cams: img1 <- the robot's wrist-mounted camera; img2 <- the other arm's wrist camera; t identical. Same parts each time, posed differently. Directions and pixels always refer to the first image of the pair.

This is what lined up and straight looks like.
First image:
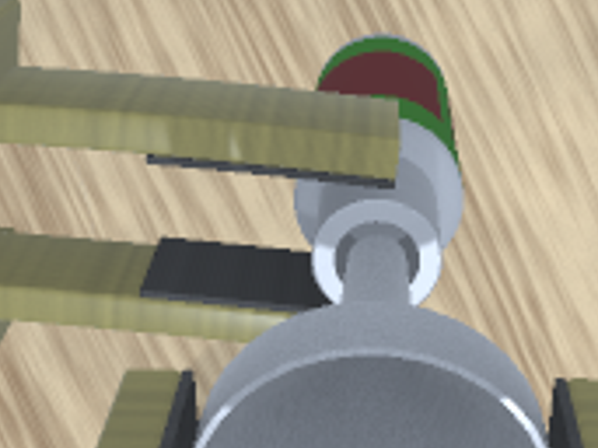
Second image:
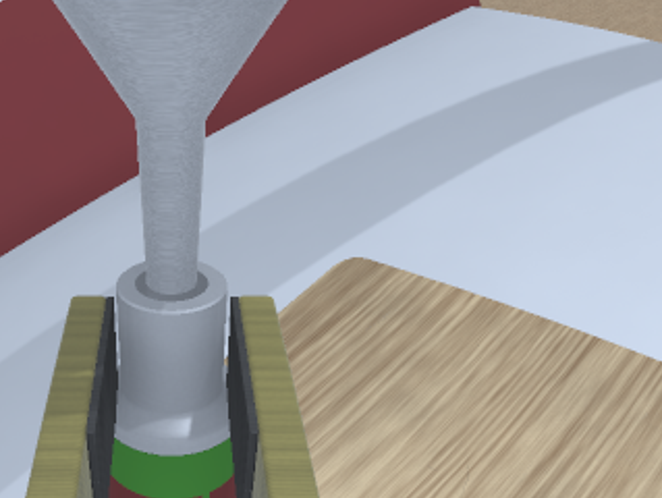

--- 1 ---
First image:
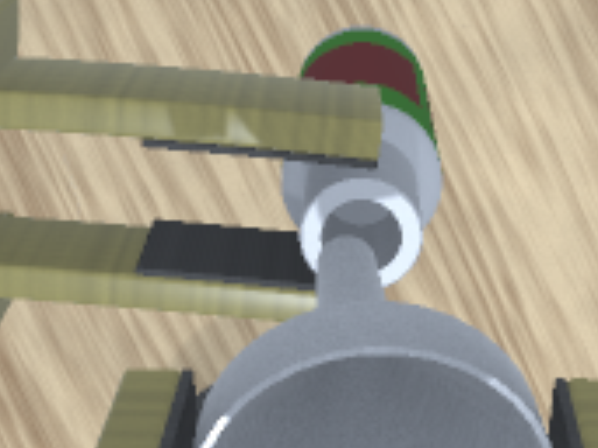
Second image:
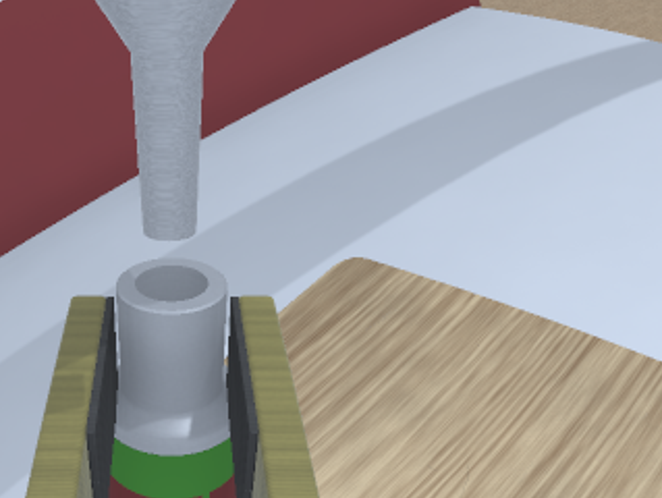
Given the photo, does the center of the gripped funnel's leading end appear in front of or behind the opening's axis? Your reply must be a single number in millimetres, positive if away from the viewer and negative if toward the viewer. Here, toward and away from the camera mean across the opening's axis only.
-1

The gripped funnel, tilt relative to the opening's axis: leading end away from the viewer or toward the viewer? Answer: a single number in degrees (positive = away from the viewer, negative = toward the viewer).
0

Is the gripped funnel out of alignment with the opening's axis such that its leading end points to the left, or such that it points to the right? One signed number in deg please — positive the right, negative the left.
-3
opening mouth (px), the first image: (361, 237)
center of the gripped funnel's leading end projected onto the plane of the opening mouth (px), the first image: (347, 234)

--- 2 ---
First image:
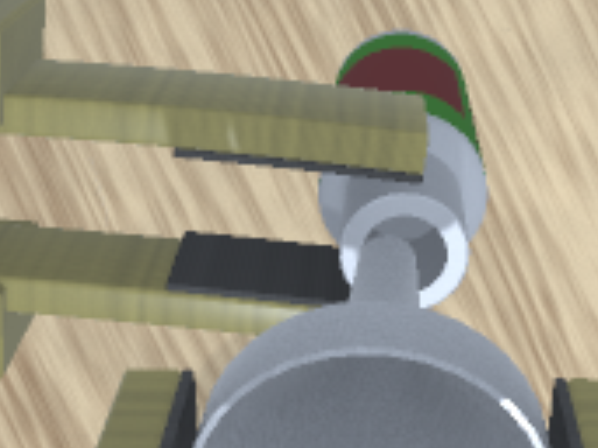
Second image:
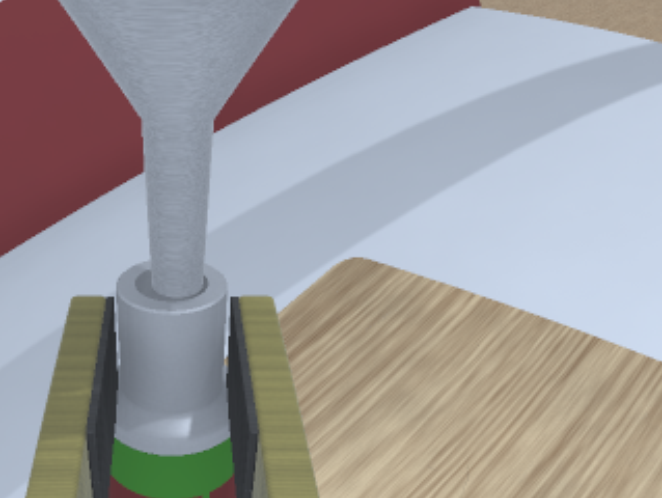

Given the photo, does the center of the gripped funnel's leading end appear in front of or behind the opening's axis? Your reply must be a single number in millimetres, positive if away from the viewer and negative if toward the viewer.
1

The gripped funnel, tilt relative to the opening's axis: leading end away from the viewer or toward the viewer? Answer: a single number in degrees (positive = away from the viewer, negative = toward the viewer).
0

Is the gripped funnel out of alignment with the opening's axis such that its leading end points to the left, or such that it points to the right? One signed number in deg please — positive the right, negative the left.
1
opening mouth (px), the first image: (404, 255)
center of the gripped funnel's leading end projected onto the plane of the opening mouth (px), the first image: (387, 259)

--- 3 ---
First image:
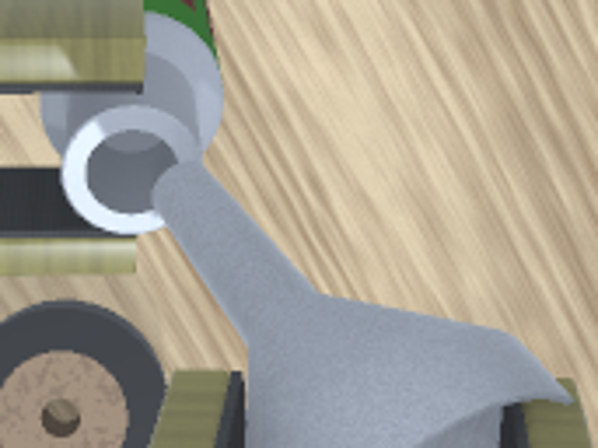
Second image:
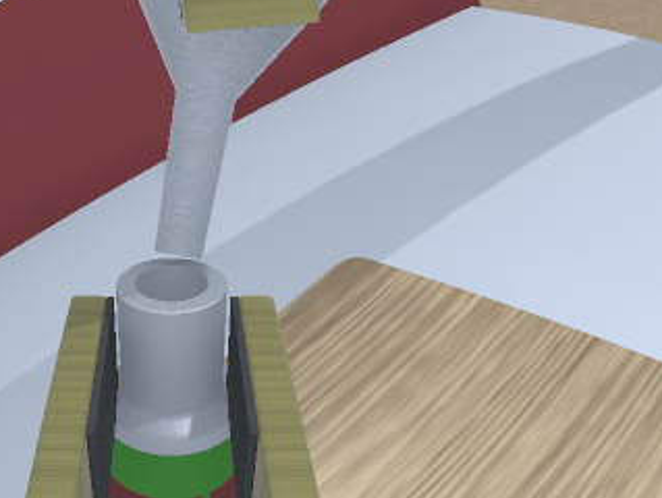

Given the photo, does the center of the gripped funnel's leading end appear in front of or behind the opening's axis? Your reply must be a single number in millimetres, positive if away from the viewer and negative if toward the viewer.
2

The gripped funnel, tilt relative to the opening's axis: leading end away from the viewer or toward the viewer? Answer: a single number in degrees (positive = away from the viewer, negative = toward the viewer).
-13

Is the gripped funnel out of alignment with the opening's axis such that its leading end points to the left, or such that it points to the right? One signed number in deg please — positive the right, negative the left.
-23
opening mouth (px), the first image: (132, 172)
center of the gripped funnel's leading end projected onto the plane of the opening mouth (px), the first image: (180, 181)
